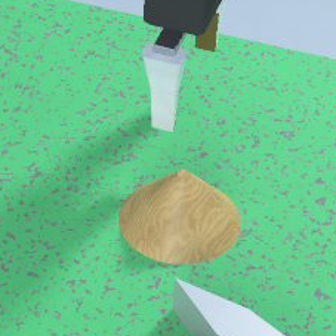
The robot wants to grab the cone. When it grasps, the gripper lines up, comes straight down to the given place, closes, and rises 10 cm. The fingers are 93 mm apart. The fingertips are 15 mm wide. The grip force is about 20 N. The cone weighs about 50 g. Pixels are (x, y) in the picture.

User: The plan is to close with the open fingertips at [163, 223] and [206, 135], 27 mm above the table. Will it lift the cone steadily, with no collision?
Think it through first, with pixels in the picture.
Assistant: Way in: clear.
The fingers overlap it by 16 mm from their tips.
They meet a corner or a slope.
That's too steep for friction to hold.
Answer: No.
